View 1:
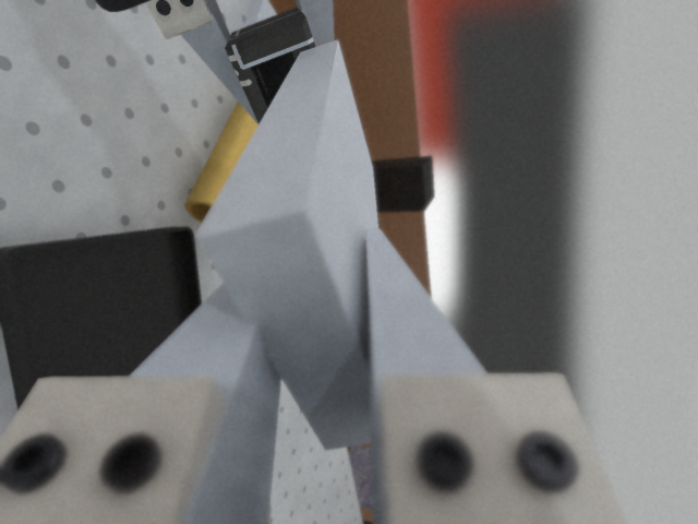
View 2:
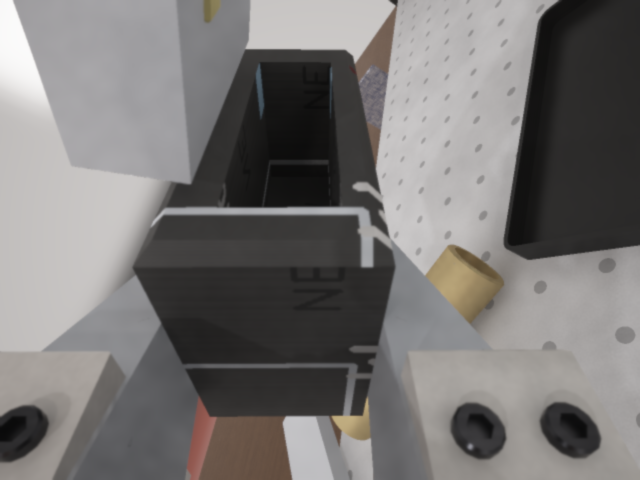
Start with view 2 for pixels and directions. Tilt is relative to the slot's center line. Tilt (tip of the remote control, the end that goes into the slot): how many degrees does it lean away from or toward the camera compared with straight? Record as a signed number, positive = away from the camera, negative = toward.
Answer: 4.5°
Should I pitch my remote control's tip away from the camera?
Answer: No.
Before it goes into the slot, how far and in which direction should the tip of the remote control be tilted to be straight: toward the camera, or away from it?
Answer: 4.5° toward the camera
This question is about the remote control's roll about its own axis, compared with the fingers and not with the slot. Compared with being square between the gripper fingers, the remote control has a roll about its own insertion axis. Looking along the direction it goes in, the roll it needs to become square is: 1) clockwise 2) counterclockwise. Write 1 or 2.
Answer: 1
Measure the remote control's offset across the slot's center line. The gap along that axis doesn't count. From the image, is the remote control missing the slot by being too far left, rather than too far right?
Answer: Yes
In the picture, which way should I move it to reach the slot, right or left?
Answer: right
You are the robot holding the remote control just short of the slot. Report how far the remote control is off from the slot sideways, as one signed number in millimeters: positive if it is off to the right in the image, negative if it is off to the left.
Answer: -16.1 mm
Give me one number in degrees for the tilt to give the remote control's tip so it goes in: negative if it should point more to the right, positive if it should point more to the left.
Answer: -9.5°
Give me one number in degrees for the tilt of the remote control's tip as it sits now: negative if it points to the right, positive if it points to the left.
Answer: +9.5°
